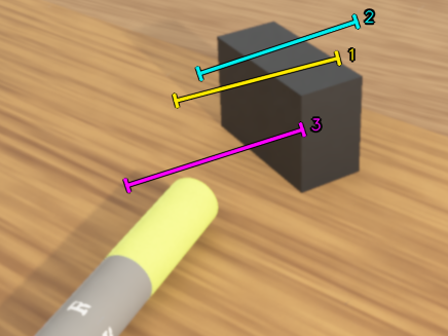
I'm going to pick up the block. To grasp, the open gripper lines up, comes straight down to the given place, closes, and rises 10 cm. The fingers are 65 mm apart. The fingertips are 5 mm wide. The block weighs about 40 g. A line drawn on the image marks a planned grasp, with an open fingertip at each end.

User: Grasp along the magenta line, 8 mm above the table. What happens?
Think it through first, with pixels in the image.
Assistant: Open fingertips: [127, 185] and [302, 129]
Way in: a finger hits the block at [300, 55].
Answer: A finger hits the block on the way in.
